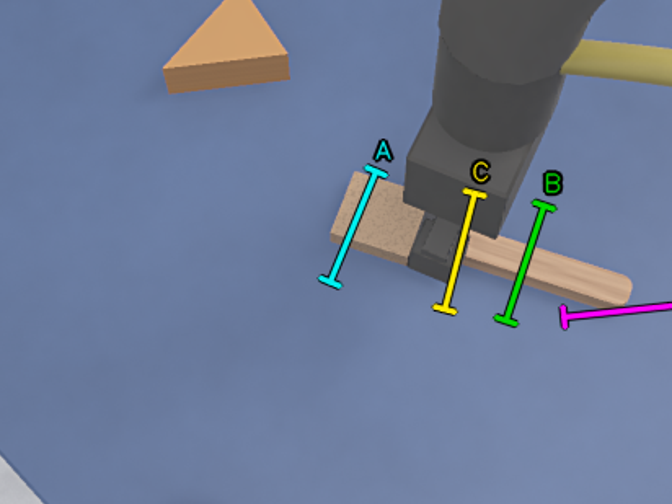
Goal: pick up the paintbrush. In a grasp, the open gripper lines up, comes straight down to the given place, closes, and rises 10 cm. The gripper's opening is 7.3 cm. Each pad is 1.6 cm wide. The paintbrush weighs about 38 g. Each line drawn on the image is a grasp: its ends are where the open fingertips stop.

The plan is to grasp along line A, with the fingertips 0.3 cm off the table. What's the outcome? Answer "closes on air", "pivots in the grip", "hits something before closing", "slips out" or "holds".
holds
